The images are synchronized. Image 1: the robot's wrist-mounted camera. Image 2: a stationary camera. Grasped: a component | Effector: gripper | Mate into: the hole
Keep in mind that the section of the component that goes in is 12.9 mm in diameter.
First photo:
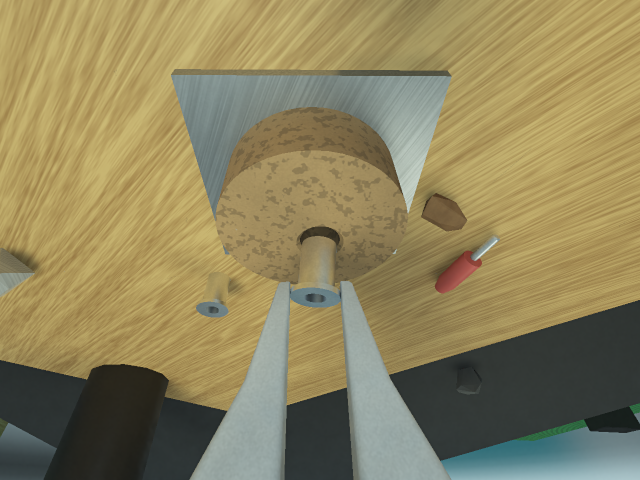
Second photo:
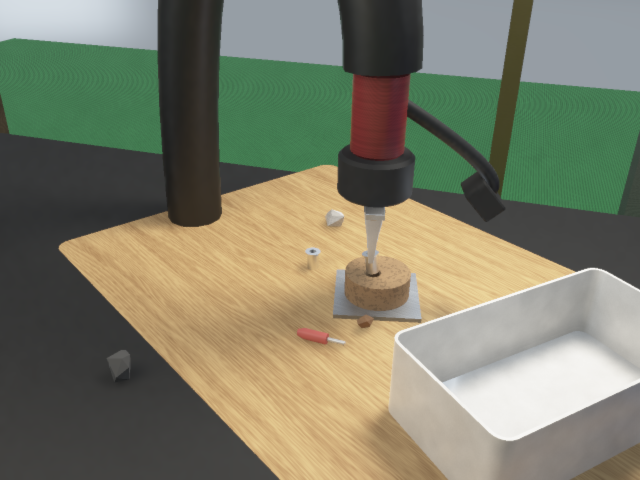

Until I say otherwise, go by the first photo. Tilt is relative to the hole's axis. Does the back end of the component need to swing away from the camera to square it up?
No
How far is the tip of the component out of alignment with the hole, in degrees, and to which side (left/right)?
6 degrees, right
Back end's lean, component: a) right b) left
b
